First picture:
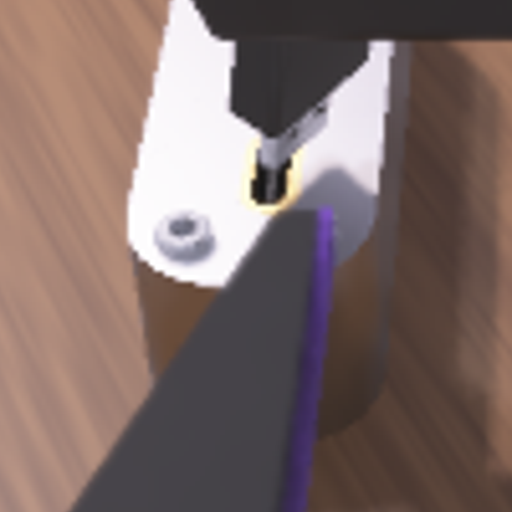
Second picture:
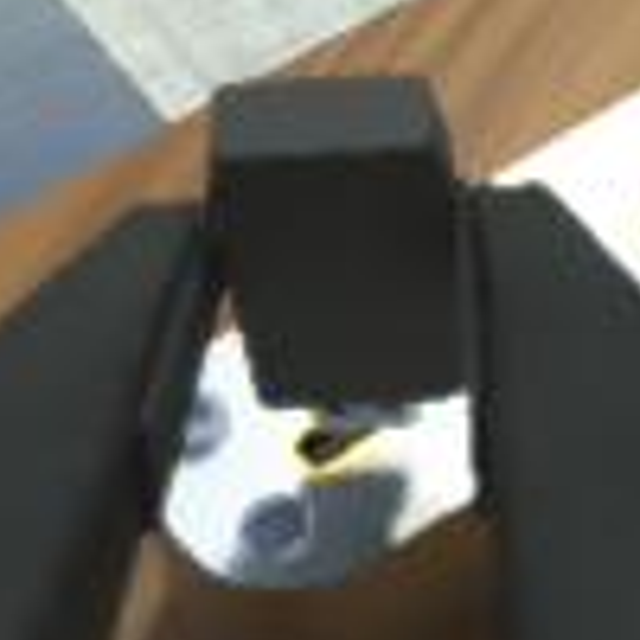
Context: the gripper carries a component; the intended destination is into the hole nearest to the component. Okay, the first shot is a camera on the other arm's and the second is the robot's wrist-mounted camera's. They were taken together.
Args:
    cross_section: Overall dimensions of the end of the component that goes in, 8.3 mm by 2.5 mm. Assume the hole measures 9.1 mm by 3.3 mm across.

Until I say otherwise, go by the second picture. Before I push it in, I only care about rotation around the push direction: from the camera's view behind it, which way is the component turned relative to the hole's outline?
Clockwise
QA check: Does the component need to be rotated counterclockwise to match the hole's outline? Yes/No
Yes
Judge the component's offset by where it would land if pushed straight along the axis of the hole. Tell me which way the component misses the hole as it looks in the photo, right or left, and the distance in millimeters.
Right, 1 millimeter
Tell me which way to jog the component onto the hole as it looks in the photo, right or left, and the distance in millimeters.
Left, 1 millimeter
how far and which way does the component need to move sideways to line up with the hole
1 mm left
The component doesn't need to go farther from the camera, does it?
Yes, it does.
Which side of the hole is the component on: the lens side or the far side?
the lens side
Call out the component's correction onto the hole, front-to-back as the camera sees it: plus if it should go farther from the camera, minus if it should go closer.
+2 mm
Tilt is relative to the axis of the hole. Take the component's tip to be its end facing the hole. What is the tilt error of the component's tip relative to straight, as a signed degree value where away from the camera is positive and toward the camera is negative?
+11°
